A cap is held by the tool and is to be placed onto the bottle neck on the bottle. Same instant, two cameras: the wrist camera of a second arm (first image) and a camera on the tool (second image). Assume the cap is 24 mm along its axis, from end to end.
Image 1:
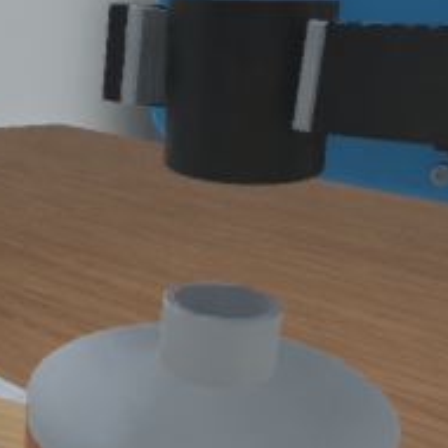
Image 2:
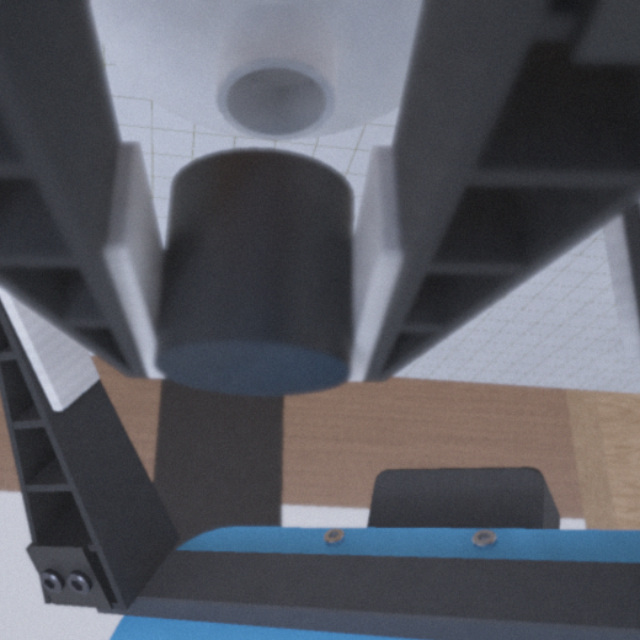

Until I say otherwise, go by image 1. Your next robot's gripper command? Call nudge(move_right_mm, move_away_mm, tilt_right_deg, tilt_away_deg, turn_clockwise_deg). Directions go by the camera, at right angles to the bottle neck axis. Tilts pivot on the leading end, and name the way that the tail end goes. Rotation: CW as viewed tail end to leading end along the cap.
nudge(-0.8, -5.5, 3, 4, 0)
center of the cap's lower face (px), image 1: (243, 165)
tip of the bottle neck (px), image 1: (222, 300)
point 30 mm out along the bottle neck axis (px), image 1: (245, 96)
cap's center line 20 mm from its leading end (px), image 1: (251, 24)
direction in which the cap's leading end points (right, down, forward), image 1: [-0.02, 0.93, 0.36]
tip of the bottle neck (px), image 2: (276, 103)
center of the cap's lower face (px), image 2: (262, 196)
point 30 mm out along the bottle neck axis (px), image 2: (271, 286)
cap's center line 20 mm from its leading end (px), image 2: (254, 343)
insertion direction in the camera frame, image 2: [0.02, -0.92, 0.40]
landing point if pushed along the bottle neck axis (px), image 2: (266, 77)
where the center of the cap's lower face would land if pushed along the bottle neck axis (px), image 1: (229, 289)
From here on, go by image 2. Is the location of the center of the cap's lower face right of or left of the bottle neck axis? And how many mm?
left, 1.5 mm
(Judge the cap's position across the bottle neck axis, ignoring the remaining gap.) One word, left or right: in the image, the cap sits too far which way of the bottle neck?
left
